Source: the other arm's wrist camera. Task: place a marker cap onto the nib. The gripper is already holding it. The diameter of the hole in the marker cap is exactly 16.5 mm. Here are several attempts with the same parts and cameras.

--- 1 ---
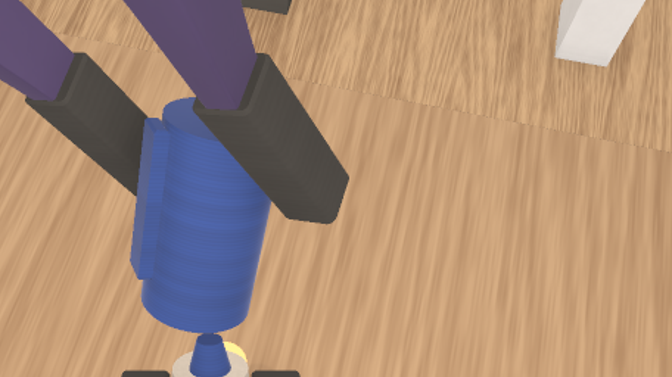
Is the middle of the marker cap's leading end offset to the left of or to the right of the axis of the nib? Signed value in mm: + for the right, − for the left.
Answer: -2.4

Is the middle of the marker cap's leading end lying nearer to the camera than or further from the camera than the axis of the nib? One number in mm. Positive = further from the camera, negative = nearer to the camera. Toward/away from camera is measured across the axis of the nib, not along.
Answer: 0.9

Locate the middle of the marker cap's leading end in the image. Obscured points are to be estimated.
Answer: [195, 302]

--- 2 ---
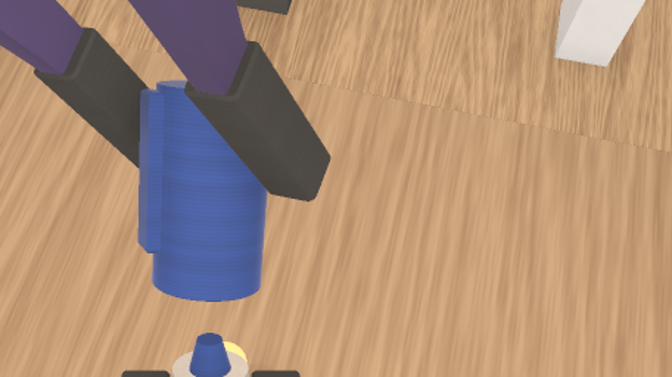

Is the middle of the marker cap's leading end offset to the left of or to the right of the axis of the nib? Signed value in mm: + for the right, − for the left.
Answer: -0.3

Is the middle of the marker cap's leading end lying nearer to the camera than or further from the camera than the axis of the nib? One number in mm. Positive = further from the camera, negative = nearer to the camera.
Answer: 2.3

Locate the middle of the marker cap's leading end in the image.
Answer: [206, 283]

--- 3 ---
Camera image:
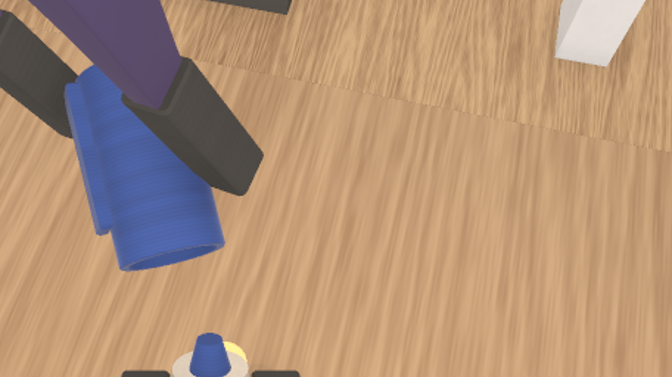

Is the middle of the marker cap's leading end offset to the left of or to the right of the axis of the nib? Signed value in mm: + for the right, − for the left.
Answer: -6.1

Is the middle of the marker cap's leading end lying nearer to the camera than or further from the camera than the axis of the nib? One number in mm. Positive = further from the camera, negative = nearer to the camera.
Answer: 4.1

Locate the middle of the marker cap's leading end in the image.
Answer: [173, 257]

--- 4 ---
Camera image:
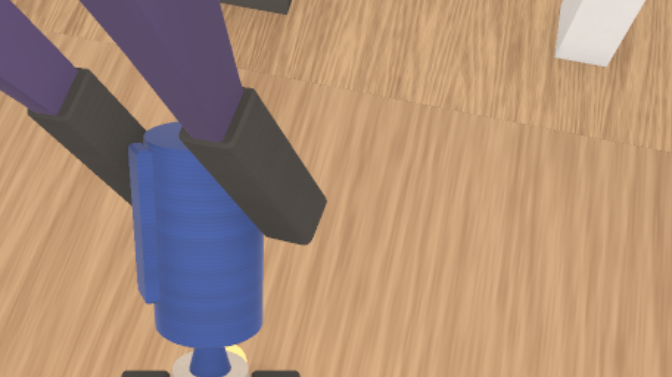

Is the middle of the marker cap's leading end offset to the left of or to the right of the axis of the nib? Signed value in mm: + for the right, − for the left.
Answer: 0.0

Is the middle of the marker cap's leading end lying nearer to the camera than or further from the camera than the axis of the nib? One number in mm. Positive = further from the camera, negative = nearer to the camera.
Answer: 0.0

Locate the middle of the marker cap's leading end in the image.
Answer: [208, 322]
